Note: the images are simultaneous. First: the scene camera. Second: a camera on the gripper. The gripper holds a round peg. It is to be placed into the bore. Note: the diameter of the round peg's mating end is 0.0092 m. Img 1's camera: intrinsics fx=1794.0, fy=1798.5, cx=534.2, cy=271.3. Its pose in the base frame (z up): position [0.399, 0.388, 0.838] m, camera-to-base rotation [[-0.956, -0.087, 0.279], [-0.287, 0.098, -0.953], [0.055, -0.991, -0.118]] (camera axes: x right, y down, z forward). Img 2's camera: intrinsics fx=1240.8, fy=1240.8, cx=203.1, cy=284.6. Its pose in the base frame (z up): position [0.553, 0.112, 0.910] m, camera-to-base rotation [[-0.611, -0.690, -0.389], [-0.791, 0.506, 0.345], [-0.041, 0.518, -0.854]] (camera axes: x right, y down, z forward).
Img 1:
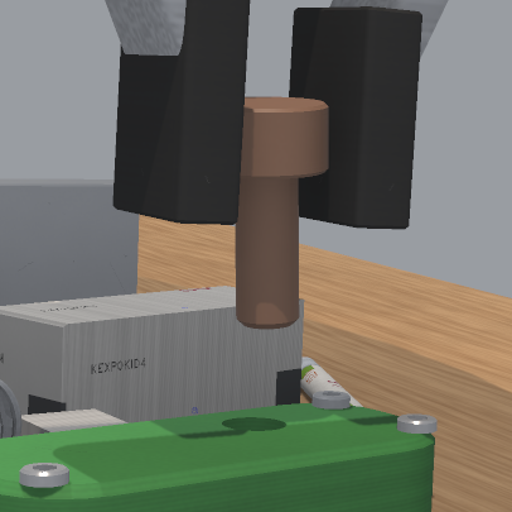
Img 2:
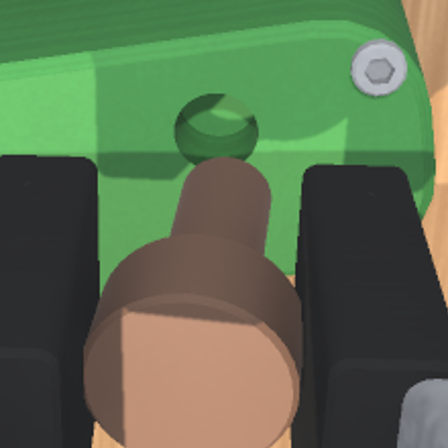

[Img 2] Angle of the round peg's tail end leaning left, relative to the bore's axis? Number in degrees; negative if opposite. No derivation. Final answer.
4
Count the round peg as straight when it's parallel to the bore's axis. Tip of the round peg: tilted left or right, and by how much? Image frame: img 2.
Right by 4°
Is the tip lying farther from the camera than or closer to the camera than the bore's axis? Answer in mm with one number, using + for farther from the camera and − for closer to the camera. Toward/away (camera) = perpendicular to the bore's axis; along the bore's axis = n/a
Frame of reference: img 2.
-0.2
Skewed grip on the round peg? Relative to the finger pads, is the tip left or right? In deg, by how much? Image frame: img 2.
right, 6 deg
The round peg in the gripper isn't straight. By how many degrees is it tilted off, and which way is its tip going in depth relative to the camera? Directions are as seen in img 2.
3°, tip toward the camera
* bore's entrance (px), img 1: (254, 424)
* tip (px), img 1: (267, 323)
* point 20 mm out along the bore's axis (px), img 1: (259, 289)
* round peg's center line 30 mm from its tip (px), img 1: (265, 119)
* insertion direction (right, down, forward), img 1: [-0.06, 0.99, 0.12]
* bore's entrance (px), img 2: (216, 132)
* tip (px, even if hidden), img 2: (227, 192)
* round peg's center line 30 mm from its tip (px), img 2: (191, 371)
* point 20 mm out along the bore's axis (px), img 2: (209, 216)
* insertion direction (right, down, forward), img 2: [0.04, -0.52, 0.85]
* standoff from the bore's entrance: 14.8 mm
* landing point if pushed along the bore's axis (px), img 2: (230, 132)
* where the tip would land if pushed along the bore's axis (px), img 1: (264, 423)
